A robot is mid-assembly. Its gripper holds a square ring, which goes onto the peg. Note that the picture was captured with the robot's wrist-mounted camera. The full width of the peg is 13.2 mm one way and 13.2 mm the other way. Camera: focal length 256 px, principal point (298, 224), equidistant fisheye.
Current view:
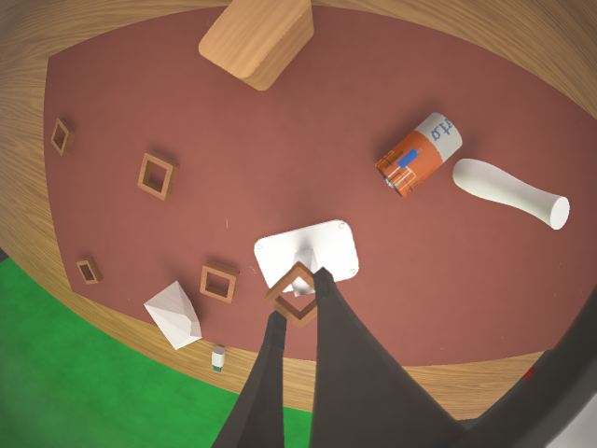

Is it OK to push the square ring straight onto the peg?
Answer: No. Swing the square ring's rear end 3° left and 10° to the far side, pivoting on its leading end. Turn it 30° clockwise, as seen from its rear end. Then guide it straight on.
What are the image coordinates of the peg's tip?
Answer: (302, 285)
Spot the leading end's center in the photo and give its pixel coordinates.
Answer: (299, 291)
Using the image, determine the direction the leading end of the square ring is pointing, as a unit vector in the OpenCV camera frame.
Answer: [0.01, -0.18, 0.98]
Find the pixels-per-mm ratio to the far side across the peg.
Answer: 1.4
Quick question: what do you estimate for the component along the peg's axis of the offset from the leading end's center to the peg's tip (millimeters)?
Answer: 6
